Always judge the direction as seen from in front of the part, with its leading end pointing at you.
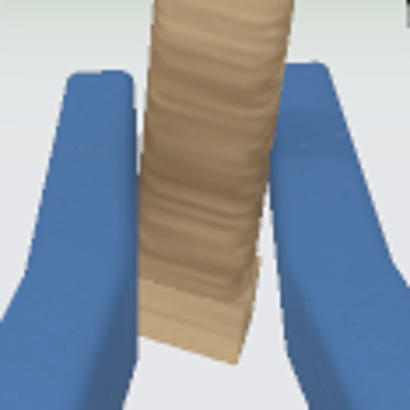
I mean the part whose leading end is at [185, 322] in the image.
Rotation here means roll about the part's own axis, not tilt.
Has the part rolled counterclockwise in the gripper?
yes
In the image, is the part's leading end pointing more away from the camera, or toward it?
away
